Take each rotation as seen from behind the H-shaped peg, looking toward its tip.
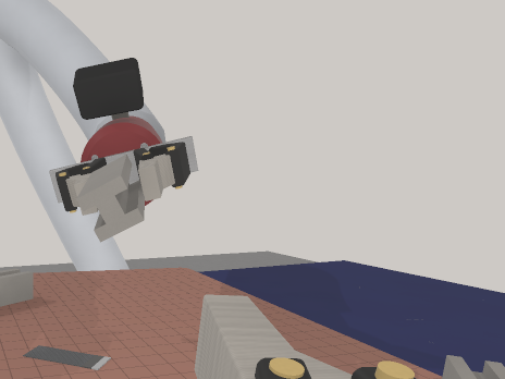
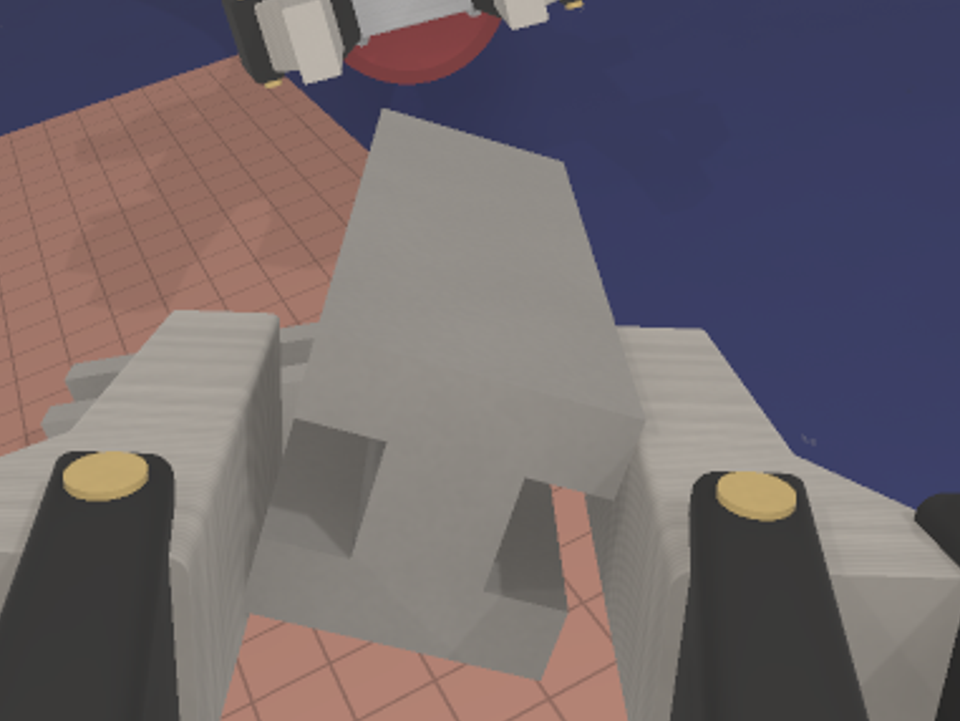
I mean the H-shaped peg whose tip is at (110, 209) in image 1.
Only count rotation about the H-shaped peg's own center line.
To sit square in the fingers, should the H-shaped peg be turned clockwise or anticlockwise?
Anticlockwise

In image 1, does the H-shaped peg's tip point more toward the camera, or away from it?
Toward
